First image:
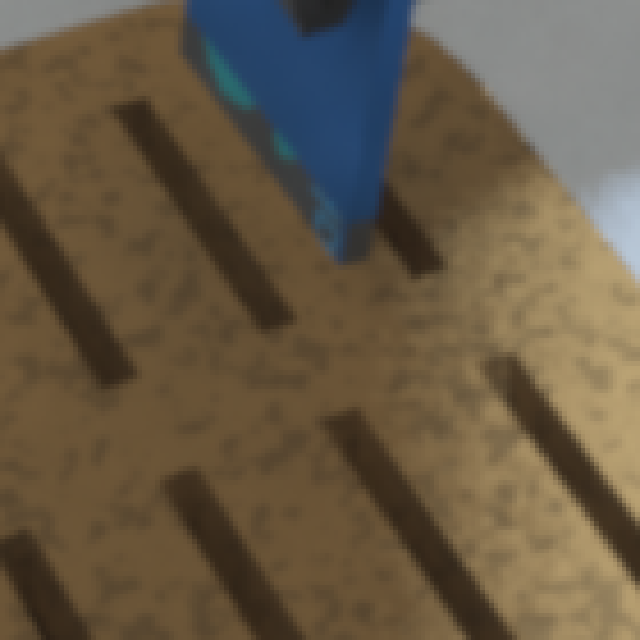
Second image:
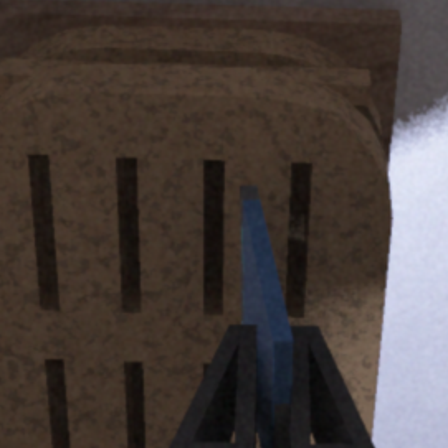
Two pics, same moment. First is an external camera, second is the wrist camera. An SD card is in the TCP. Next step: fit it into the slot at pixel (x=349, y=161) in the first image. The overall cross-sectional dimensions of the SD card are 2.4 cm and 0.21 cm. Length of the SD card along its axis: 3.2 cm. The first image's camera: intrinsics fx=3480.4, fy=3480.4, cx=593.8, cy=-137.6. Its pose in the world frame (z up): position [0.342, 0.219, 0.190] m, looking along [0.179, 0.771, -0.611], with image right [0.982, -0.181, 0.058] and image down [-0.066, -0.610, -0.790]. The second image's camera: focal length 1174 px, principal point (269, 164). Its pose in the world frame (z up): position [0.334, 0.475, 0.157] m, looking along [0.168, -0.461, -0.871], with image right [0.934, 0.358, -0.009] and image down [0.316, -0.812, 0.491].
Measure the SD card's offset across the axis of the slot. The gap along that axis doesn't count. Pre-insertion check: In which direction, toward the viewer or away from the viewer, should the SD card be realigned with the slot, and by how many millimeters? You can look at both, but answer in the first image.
Away from the viewer, 4 mm
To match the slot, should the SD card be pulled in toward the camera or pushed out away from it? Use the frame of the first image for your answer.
Pushed out
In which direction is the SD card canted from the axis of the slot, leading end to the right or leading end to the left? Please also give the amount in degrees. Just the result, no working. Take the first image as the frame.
Left, 7°
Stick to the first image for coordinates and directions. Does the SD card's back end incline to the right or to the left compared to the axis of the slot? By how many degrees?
Right, 7°
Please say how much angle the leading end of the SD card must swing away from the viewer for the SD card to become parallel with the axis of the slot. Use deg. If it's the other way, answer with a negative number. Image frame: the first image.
4
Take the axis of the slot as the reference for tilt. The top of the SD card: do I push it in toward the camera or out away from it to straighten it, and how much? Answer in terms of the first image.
In toward the camera, 4 degrees
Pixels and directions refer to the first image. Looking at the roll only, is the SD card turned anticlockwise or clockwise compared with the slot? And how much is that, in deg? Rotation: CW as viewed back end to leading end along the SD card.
Anticlockwise, 1°
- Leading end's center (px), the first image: (270, 154)
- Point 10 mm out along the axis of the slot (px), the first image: (351, 51)
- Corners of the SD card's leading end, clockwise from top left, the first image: (178, 54), (205, 48), (367, 261), (339, 269)
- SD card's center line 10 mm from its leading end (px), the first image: (288, 37)
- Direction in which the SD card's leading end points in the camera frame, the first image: [-0.17, 0.82, 0.55]
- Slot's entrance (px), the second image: (298, 243)
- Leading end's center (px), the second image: (248, 263)
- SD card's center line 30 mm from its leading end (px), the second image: (279, 418)
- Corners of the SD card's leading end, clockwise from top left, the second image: (239, 184), (256, 184), (256, 336), (241, 337)
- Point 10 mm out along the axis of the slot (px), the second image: (299, 286)
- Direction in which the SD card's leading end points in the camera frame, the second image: [-0.13, -0.49, 0.86]
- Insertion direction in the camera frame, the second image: [0.01, -0.49, 0.87]
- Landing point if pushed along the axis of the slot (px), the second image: (249, 247)
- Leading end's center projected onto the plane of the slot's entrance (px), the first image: (270, 197)
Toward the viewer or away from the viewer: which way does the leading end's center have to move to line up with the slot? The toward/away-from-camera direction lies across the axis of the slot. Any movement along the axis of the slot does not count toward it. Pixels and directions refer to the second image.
Toward
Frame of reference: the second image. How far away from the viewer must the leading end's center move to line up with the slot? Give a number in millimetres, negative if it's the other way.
-1
